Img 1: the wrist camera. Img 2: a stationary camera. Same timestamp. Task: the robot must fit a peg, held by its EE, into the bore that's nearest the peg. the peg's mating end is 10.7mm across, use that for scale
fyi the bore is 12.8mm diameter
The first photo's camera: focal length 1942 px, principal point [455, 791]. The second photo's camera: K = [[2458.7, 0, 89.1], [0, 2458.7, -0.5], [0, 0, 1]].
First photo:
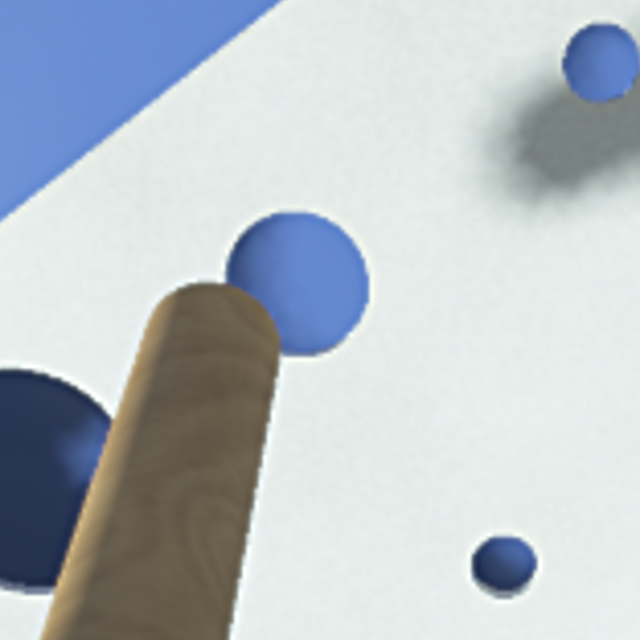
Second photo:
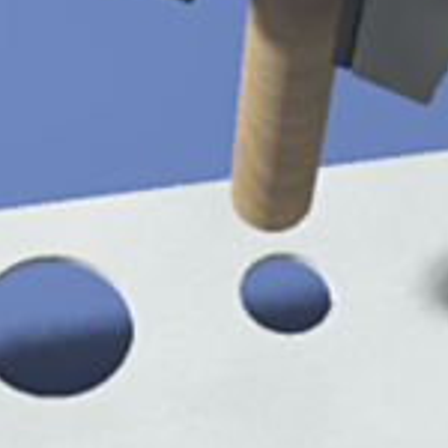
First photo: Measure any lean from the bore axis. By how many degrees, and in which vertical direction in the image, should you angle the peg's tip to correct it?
8° down
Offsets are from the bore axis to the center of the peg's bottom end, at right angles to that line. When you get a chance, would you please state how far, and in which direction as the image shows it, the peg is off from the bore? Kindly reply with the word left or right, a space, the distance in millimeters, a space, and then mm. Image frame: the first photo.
left 4.1 mm
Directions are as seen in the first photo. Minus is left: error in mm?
-4.1 mm
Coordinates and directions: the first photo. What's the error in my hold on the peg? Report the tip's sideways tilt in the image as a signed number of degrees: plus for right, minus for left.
-2°
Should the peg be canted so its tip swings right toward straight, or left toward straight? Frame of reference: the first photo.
Right
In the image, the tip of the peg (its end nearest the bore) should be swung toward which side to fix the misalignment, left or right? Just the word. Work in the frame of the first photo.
right
